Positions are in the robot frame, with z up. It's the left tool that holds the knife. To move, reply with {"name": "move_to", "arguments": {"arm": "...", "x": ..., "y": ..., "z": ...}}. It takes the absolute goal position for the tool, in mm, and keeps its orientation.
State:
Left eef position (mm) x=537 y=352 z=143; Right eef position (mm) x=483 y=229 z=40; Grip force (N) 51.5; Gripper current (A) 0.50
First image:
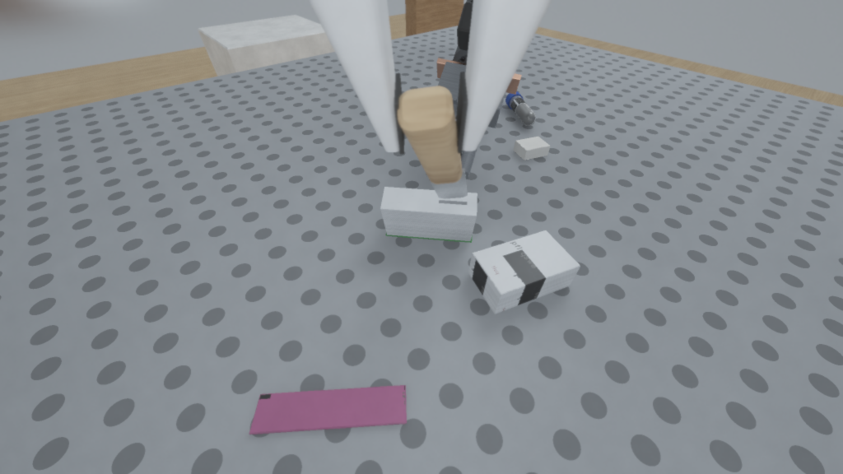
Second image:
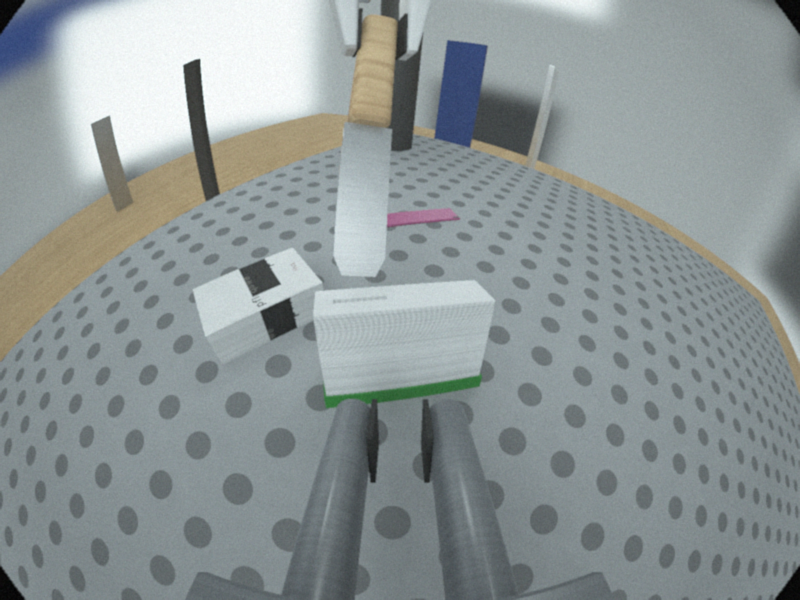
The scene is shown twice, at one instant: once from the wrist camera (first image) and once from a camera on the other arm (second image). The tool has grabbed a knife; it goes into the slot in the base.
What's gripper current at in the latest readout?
0.50 A
